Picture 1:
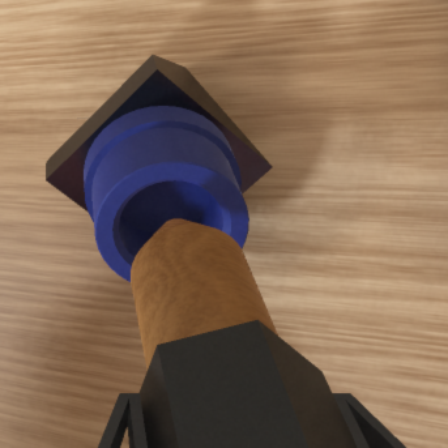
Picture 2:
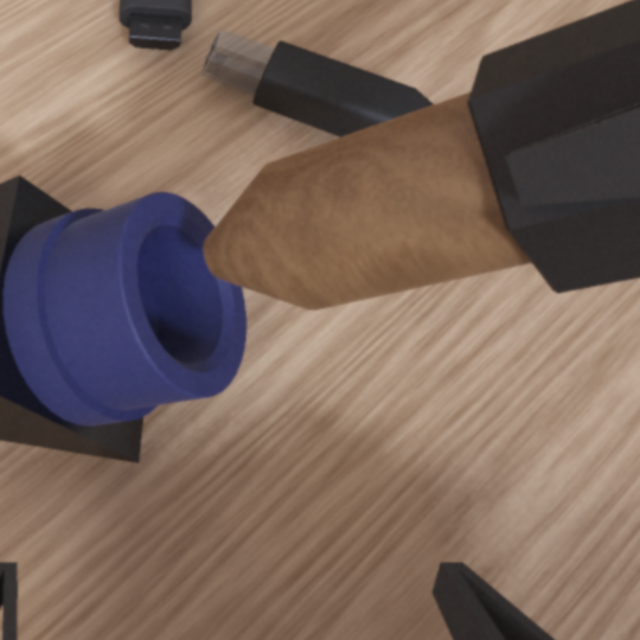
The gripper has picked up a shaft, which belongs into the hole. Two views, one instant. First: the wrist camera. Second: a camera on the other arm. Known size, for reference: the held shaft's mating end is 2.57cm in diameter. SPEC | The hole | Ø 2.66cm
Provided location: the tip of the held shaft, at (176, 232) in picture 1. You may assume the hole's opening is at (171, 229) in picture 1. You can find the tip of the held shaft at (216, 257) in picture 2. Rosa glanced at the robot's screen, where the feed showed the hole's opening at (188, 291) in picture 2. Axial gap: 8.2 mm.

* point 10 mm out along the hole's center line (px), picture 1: (177, 253)
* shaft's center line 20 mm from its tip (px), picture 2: (321, 227)
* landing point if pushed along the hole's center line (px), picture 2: (178, 268)
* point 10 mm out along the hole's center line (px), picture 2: (234, 279)
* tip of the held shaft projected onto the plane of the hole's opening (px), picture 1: (171, 213)
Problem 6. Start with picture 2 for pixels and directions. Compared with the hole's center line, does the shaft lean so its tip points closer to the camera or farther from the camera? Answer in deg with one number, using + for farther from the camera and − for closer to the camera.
-1.9
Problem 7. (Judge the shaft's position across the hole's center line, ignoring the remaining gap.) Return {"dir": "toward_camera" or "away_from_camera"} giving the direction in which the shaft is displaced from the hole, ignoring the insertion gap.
{"dir": "toward_camera"}
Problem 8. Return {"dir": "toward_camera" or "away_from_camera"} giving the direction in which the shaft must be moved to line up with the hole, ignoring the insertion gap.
{"dir": "away_from_camera"}
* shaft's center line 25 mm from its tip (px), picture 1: (197, 302)
